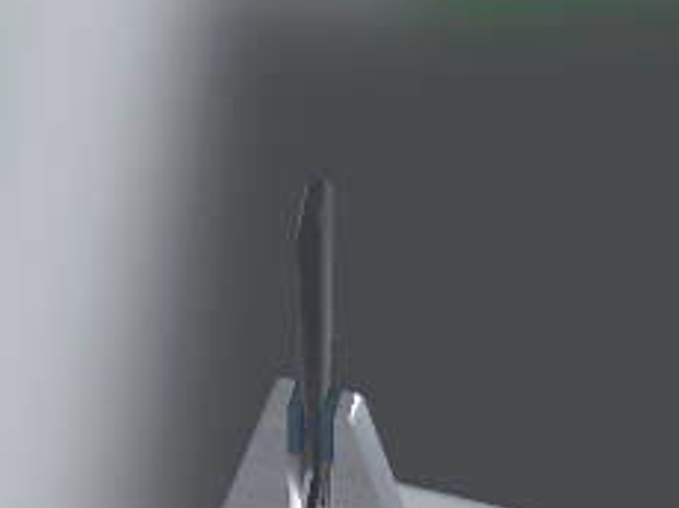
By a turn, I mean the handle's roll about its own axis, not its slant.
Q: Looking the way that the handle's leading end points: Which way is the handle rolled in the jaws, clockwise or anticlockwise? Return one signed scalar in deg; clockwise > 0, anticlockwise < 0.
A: 5
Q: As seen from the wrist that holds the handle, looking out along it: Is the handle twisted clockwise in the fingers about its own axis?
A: yes
